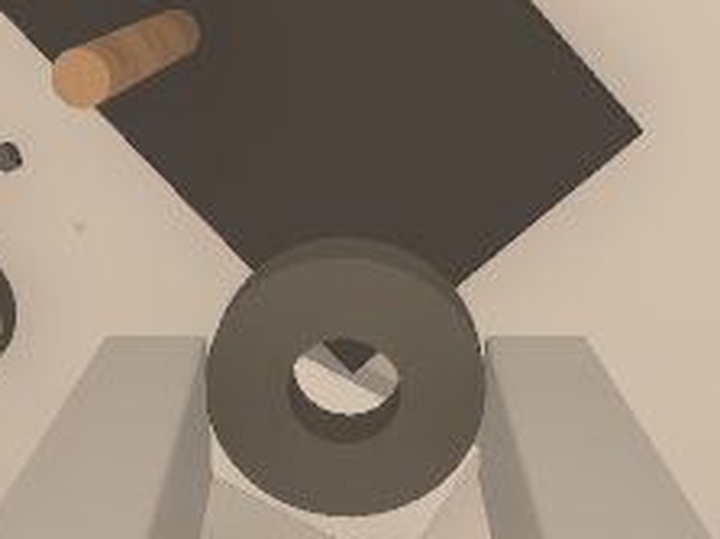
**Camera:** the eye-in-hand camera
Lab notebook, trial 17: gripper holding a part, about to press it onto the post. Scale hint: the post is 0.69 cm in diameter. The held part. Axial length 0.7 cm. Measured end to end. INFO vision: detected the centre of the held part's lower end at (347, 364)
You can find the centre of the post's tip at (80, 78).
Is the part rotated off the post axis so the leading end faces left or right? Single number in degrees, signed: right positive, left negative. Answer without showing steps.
-3.4

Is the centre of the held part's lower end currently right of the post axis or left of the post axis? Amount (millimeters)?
Right, 33.8 mm

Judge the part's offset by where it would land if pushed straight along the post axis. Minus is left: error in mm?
33.8 mm

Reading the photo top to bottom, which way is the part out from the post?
Toward the bottom
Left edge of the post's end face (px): (51, 78)
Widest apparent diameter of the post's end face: 62 px
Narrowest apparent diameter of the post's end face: 56 px
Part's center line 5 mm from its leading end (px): (345, 385)
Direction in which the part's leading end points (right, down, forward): [0.05, -0.33, 0.94]
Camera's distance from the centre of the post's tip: 14.3 cm
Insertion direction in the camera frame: [0.11, -0.33, 0.94]
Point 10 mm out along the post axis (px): (50, 93)
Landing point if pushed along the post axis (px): (371, 280)
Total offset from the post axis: 41.0 mm
